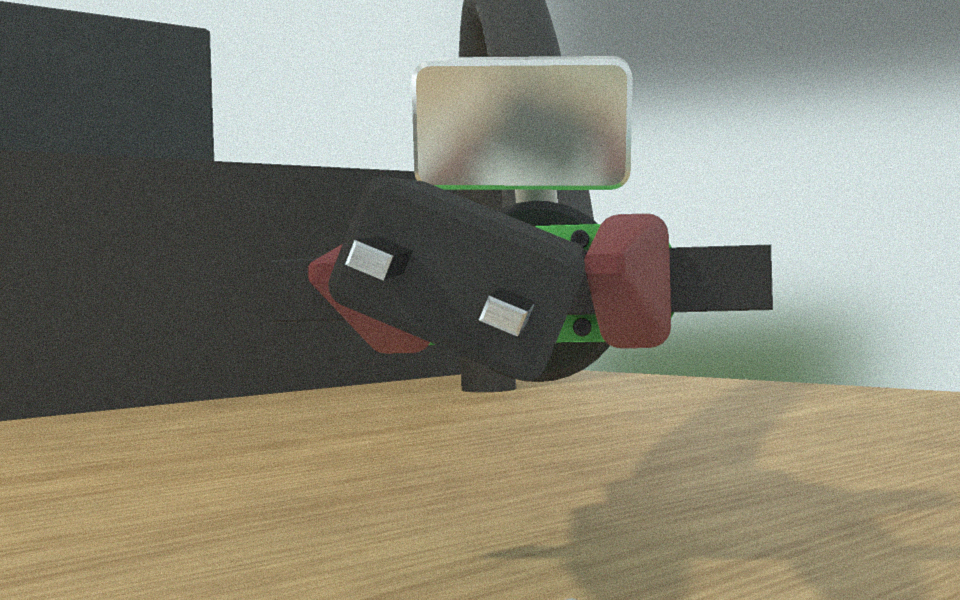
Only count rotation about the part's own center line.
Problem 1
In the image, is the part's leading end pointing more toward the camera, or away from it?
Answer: toward
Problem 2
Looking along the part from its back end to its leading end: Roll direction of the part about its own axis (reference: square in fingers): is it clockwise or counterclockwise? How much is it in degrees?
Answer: counterclockwise, 24 degrees
